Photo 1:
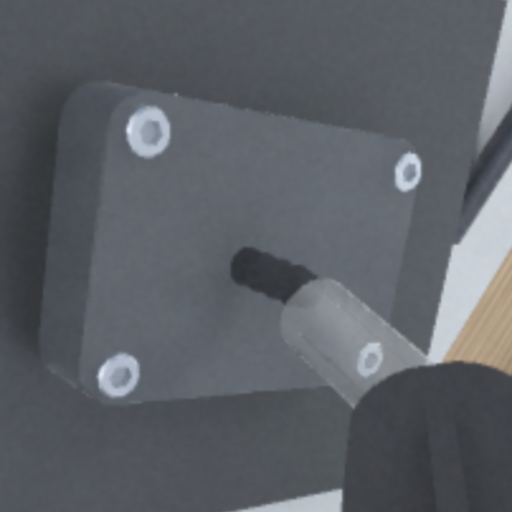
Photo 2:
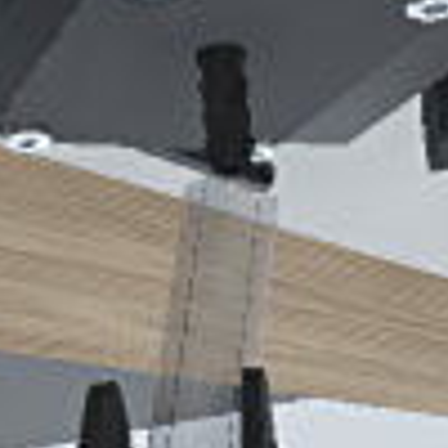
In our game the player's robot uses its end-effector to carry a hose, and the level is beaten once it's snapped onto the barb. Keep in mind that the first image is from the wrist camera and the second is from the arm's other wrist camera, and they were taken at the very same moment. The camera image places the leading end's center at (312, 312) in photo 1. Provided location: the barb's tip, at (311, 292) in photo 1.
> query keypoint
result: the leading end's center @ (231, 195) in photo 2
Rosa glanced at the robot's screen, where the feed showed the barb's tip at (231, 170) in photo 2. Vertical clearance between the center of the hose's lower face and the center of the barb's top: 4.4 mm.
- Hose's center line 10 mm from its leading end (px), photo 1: (352, 348)
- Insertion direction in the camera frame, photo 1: [-0.68, -0.32, 0.66]
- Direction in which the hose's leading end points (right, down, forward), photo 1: [-0.58, -0.55, 0.60]
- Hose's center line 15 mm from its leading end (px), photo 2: (216, 310)
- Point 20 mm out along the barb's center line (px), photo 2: (247, 326)
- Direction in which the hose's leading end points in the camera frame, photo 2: [0.15, -0.89, 0.44]
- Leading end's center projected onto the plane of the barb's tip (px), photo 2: (228, 161)
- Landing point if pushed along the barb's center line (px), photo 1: (292, 304)
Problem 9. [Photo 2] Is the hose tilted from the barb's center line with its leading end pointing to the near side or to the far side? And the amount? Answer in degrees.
8 degrees to the far side
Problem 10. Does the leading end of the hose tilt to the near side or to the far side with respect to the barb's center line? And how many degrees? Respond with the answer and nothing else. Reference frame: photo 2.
8 degrees to the far side
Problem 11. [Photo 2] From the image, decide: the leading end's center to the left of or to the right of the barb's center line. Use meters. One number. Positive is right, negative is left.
0.000
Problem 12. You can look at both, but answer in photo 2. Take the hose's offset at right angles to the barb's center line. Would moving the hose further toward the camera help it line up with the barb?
No
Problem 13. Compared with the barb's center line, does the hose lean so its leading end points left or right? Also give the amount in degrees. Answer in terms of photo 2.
12 degrees right
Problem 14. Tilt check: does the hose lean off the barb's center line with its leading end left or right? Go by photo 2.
Right
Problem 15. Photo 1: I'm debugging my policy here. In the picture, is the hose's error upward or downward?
Downward
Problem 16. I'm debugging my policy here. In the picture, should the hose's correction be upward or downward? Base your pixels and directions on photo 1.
Upward
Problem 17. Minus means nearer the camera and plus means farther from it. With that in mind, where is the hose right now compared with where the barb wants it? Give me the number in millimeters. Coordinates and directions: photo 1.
-3 mm
